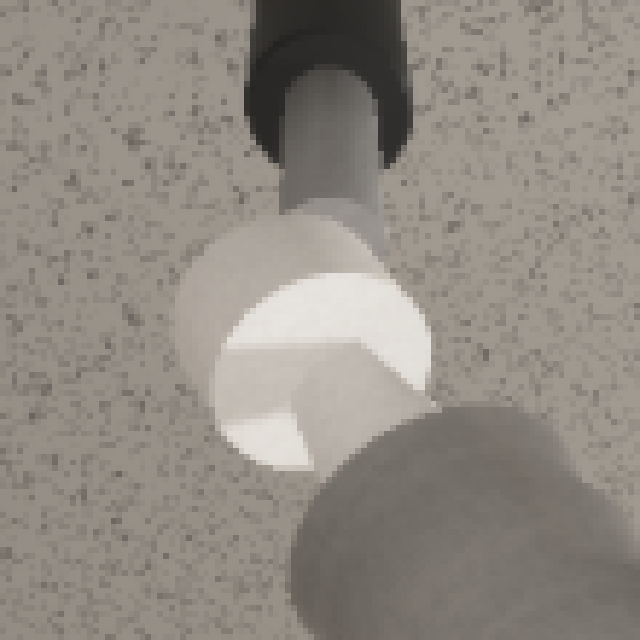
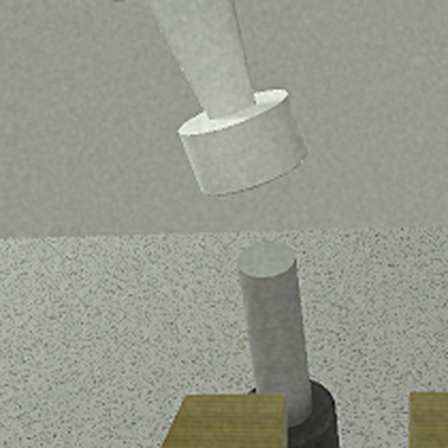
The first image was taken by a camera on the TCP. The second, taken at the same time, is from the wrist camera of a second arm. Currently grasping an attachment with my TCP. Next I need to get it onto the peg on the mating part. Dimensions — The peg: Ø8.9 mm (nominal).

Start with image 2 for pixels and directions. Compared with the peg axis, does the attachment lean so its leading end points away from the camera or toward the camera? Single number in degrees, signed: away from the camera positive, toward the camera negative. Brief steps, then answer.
If it were straight, the attachment would be seen about 58° from end-on
It's seen about 75° from end-on
Its rear end leans 75 - 58 = 17° away from the camera, so its leading end points toward the camera
So: -17
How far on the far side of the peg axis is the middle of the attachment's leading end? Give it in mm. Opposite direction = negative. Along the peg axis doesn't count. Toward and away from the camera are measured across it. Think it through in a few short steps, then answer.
Image 2: leading end at (255, 172), peg at (266, 258)
Image 1: leading end at (279, 310), peg at (332, 246)
Let g be the gap along the axis, d the offset away from image 2's camera, and s the offset to the right in image 2
s ≈ 0.1 mm
In image 2 it looks 12.0 mm out along the axis: 0.8 g + 0.6 d = 12.0
In image 1 it looks -3.8 mm across the axis (right is positive): 0.69 d - 0.72 s = -3.8
Solving: g = 19.1 mm, d = -5.4 mm
So: -5.4
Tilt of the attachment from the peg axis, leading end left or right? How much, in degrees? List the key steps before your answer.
Leading end at (255, 172)
20 mm back along its center line: (204, 35)
If it were straight, that would be at (238, 41)
The difference has a component of 33.4 px left
At about 7.71 px/mm, that's 33.4 / 7.71 = 4.3 mm
Its rear end leans asin(4.3 / 20) = 12° that way, so its leading end points right
So: right, 12 degrees
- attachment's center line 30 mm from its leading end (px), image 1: (454, 557)
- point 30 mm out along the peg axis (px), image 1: (336, 437)
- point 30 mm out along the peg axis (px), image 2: (243, 83)
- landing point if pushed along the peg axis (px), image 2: (269, 280)
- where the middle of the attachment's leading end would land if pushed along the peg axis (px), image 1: (283, 201)
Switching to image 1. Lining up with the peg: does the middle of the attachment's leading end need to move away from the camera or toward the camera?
away
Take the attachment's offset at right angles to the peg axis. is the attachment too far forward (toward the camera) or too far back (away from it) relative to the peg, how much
too far forward, 3.8 mm
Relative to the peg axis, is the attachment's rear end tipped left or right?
right
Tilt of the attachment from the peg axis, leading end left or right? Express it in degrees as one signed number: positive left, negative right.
21
